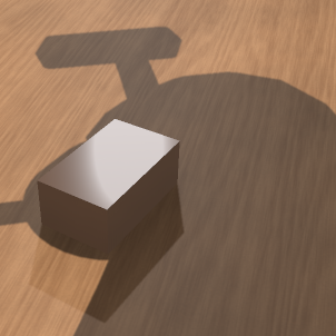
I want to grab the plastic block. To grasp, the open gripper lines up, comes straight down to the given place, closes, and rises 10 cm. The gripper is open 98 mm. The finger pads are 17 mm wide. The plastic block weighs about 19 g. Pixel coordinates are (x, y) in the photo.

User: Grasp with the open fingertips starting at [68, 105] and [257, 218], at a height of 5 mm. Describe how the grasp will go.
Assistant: It slips out as the fingers close.
